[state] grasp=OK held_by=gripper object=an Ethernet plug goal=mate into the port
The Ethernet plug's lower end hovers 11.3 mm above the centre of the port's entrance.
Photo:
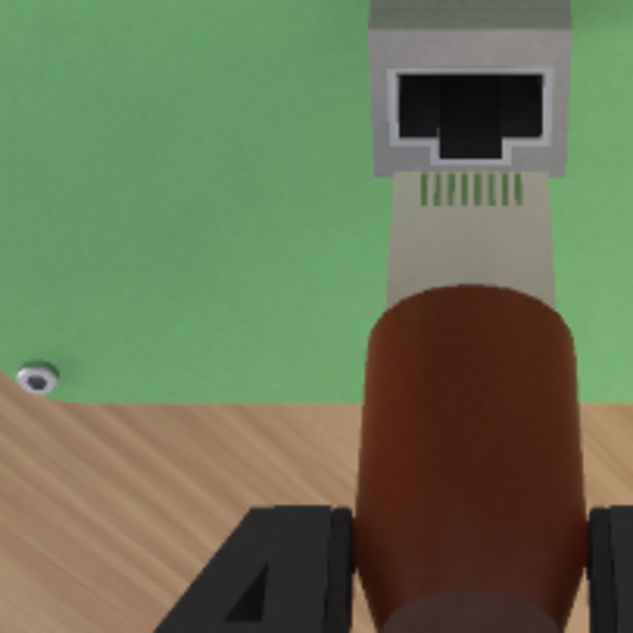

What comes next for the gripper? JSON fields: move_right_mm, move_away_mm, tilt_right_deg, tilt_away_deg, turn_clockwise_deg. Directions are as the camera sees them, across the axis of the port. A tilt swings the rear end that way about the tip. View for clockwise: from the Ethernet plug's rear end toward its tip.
{"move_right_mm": -0.1, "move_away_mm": 0.0, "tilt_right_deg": 0, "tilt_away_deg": 0, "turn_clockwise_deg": 0}

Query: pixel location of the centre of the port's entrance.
(470, 106)

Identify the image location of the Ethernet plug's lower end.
(471, 201)

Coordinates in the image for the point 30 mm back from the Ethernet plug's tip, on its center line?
(470, 536)

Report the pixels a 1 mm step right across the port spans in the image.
12.2

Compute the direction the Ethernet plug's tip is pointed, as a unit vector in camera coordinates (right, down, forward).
[0.00, -0.57, 0.82]

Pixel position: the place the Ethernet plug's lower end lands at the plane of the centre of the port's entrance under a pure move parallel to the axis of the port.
(471, 107)
